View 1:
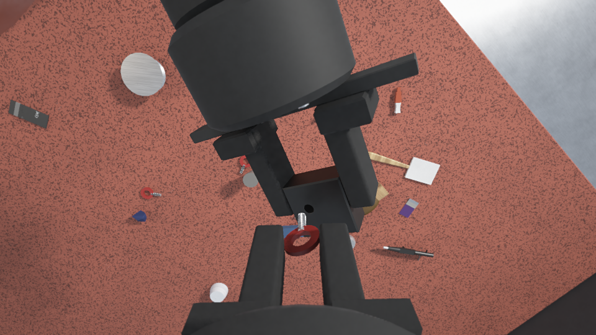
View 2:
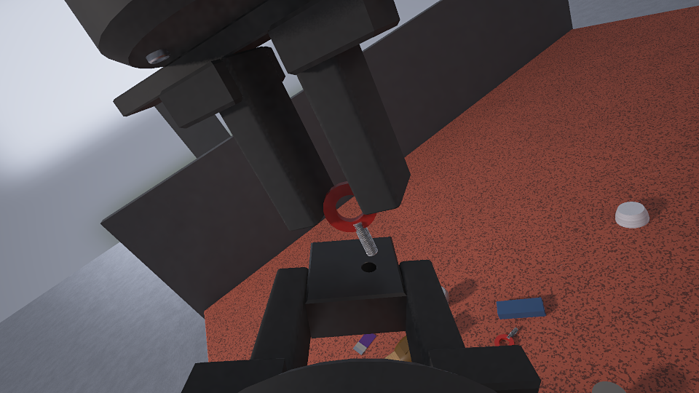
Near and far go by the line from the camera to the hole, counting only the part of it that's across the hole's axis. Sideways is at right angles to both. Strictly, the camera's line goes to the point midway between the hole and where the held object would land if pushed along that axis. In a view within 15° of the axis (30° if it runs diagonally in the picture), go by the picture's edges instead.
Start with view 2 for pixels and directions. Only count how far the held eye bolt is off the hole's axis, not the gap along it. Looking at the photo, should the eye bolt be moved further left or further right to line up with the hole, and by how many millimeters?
Further left, 1.5 mm
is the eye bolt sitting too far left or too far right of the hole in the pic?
too far right
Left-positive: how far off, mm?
-1.5 mm
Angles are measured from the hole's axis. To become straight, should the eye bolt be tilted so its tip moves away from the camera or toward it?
It should be tilted so its tip moves away from the camera.
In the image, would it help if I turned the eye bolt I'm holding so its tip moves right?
No
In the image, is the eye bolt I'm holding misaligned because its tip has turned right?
Yes
